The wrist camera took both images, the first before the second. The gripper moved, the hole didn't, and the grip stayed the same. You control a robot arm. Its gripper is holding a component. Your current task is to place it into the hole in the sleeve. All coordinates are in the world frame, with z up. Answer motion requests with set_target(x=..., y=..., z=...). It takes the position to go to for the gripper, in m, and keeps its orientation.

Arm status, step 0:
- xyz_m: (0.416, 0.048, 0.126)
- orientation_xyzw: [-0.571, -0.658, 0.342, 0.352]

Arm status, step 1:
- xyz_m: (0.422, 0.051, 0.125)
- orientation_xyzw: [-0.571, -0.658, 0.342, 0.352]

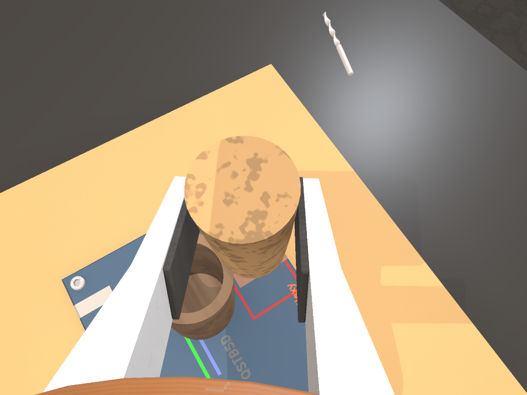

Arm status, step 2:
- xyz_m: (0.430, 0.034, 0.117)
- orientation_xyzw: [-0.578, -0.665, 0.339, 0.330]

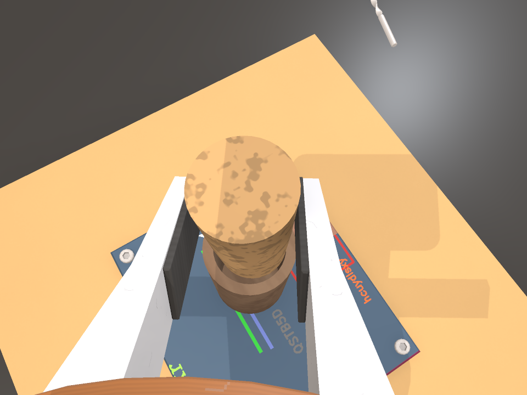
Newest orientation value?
[-0.578, -0.665, 0.339, 0.330]
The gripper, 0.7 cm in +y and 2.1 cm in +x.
set_target(x=0.451, y=0.041, z=0.117)
